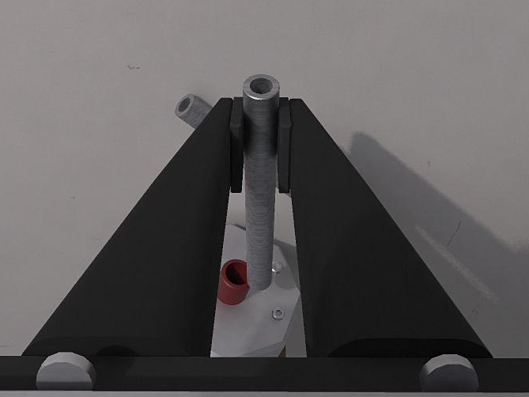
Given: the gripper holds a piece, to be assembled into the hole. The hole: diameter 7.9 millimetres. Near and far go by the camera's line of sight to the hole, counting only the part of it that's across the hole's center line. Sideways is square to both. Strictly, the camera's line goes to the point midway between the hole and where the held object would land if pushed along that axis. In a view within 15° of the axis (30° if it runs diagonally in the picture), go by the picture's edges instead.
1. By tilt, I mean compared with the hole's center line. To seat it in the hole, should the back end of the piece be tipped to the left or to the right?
right

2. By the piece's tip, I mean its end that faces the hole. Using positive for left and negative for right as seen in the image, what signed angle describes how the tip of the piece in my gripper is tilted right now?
-12°

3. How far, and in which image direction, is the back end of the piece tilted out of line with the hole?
12° to the left

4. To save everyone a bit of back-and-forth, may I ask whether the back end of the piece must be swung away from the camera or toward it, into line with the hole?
Away

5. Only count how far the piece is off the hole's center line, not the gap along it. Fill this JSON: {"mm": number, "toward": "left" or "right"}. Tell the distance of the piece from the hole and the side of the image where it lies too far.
{"mm": 6.6, "toward": "right"}

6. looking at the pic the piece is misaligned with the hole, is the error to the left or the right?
to the right

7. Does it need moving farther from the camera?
Yes.
